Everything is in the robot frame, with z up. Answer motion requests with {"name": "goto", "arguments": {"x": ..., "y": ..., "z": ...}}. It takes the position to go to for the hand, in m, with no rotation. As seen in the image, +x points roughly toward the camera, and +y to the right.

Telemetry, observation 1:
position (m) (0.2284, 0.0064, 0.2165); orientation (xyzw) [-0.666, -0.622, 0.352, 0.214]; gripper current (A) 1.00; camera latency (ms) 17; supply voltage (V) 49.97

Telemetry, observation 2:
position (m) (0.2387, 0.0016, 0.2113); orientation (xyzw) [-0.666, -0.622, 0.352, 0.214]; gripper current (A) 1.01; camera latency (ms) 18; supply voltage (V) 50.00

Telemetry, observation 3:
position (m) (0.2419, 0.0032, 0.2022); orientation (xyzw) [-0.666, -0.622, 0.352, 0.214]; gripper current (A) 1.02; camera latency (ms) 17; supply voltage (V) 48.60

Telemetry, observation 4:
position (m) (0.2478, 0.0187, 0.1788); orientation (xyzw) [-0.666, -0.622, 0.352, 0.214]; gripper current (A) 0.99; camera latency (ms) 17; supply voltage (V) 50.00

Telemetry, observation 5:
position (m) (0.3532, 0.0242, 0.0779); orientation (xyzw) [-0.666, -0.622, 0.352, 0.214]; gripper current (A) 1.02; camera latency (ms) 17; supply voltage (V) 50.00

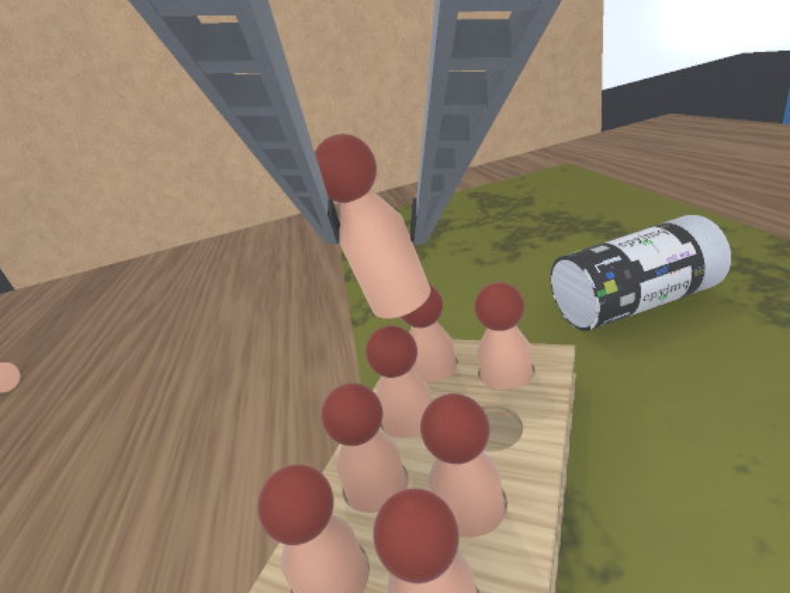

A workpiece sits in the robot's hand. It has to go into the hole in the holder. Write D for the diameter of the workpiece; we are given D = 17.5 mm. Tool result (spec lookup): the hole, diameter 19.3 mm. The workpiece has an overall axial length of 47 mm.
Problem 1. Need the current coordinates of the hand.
(0.3532, 0.0242, 0.0779)
